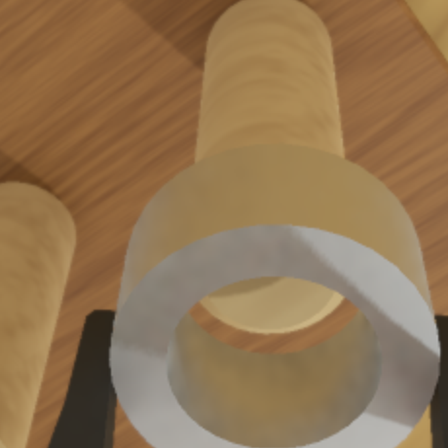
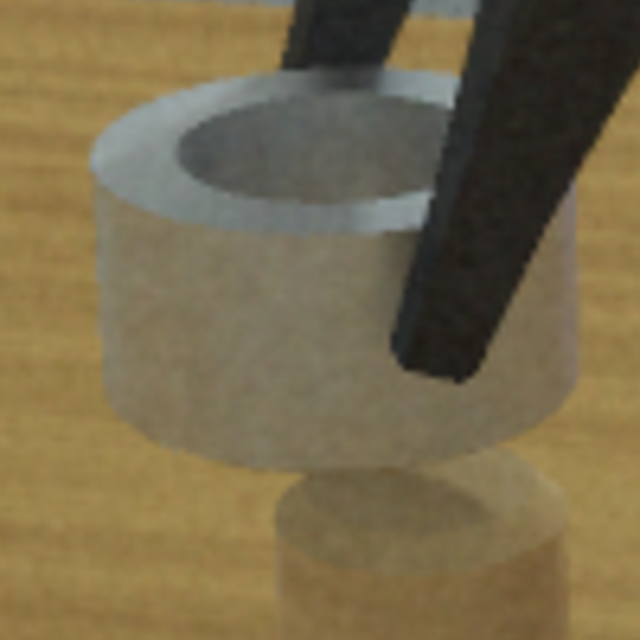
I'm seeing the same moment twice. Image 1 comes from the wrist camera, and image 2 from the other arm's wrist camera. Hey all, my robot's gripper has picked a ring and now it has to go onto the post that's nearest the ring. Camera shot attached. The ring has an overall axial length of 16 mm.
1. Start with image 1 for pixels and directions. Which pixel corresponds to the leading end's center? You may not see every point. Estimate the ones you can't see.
x=272, y=275
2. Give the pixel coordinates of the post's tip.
x=270, y=273
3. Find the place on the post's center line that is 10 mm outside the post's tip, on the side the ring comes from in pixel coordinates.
x=270, y=324
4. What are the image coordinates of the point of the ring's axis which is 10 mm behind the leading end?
x=273, y=331
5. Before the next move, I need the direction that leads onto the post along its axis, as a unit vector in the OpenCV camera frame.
[0.04, -0.58, 0.82]
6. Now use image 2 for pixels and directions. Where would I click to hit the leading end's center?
x=342, y=376
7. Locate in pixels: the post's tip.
x=420, y=482
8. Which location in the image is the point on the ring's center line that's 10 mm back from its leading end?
x=337, y=232
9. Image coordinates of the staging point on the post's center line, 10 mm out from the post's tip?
x=416, y=342
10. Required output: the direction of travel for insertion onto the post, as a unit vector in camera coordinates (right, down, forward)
[0.01, 0.93, 0.37]
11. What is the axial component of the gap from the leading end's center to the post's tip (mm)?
8.3 mm
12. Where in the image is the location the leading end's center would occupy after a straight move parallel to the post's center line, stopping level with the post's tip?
x=346, y=492
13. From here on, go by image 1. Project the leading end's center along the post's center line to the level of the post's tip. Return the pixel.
x=272, y=235
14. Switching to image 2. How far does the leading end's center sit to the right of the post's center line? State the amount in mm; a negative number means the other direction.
-4.8
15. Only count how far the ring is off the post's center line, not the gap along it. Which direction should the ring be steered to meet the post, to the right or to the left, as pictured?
It should be steered to the right.
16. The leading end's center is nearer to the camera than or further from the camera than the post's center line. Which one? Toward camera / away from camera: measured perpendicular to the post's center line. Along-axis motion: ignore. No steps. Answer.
nearer
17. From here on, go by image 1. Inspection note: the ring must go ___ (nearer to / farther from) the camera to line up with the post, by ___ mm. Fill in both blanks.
Farther from, 4.9 mm
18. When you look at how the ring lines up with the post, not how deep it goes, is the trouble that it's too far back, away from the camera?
No
